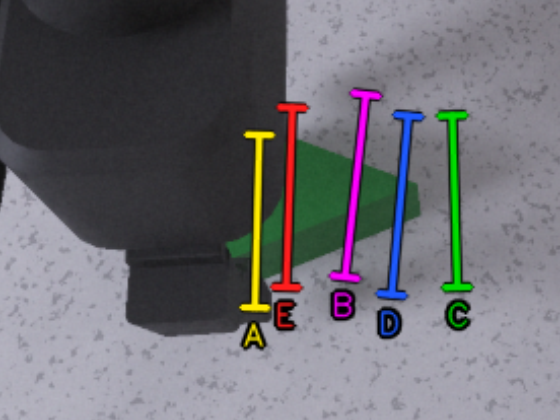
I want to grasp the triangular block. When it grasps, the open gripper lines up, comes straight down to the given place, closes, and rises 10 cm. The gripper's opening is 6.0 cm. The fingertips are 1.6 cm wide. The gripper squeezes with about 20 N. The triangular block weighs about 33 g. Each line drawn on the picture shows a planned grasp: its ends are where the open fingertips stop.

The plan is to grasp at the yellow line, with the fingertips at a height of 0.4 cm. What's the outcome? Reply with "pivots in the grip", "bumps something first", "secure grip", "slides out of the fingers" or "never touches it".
secure grip
